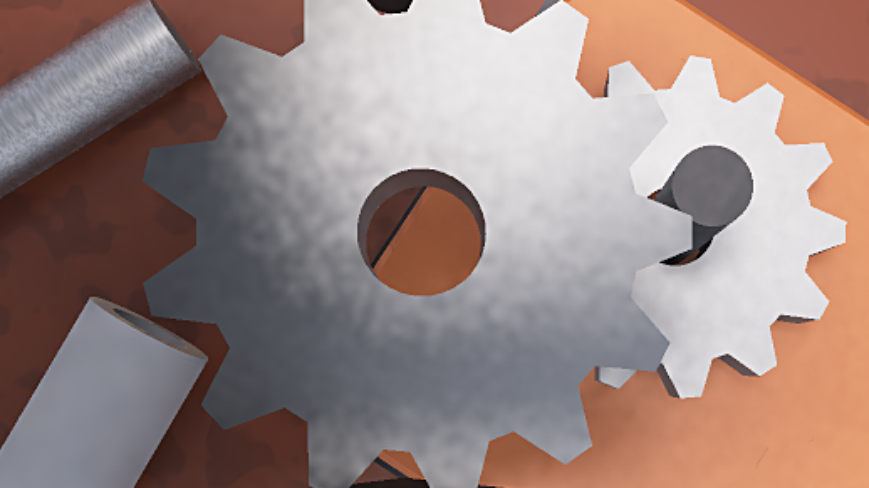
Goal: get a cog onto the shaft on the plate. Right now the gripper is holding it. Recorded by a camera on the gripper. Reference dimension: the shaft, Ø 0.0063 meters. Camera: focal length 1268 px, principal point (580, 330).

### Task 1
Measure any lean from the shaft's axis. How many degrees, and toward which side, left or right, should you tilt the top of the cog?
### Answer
4 degrees, left
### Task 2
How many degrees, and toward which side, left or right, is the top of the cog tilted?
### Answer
4 degrees, right
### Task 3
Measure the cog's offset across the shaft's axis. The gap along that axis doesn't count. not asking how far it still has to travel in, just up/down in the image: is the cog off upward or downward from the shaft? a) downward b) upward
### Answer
a
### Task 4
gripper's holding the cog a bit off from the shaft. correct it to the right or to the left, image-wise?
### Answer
to the right
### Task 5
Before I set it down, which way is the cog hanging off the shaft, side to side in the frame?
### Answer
Left
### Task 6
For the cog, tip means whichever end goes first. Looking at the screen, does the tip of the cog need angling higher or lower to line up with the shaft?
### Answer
Lower
